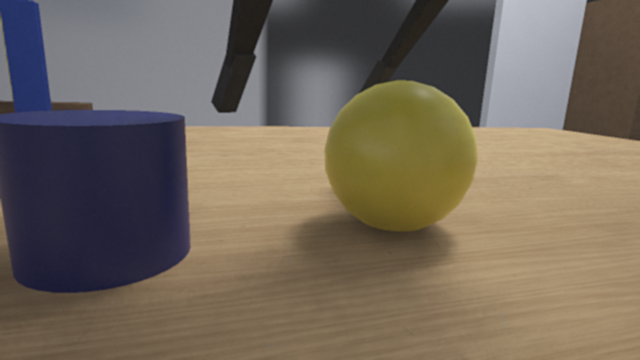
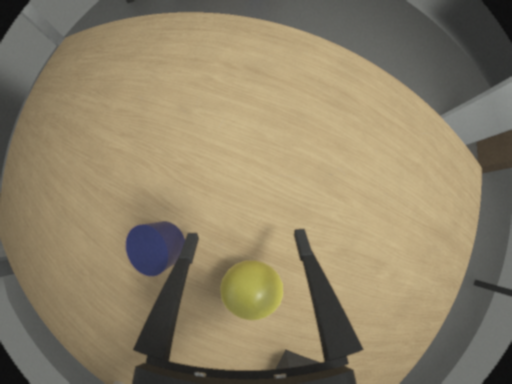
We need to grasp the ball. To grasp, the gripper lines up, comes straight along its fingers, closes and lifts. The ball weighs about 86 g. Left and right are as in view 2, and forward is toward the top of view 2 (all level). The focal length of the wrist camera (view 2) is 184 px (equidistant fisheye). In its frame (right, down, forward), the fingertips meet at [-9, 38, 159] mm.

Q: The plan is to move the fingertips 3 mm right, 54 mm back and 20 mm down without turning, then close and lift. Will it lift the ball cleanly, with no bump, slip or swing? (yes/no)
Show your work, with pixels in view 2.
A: Open fingertips: [209, 281] and [291, 279]
Their height above the table: 30 mm
Way in: clear.
The fingers overlap it by 39 mm from their tips.
Width at the pads: 64 mm
Once gripped, the pads press on it head-on.
Weight: about 86 g
Center of mass: [251, 290]
The pads can hold that.
Answer: yes
